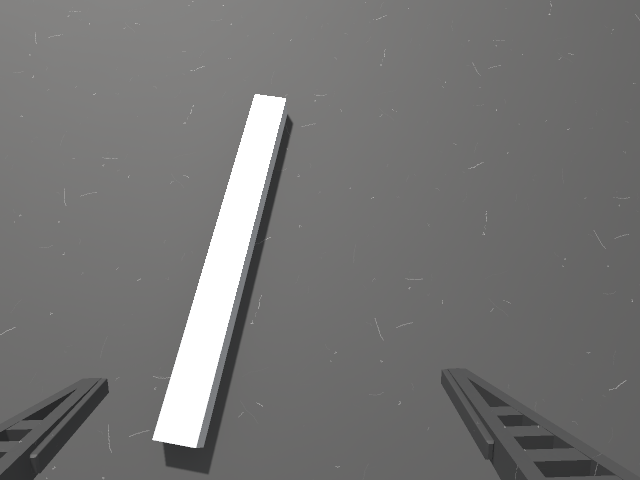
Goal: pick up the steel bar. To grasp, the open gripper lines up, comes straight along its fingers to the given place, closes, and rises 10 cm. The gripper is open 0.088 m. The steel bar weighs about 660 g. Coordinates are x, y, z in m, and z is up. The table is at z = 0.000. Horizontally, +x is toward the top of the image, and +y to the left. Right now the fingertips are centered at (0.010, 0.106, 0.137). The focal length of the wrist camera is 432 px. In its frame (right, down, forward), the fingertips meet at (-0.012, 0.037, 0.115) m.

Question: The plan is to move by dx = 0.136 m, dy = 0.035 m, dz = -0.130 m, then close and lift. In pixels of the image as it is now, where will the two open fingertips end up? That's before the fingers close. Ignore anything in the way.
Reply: (182, 190) and (314, 188)

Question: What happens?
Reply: It swings in the fingers, since they grip too far from its center of mass.

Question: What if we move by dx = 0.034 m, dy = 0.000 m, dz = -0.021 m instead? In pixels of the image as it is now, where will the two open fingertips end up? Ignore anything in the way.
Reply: (155, 286) and (413, 280)

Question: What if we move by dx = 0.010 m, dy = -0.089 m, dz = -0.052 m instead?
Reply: (403, 371) and (628, 365)

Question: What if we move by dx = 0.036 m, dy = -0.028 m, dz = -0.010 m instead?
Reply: (233, 267) and (506, 262)

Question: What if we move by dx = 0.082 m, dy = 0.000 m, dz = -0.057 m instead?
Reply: (198, 210) and (388, 206)

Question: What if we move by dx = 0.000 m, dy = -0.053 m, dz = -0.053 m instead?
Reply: (310, 399) and (541, 392)
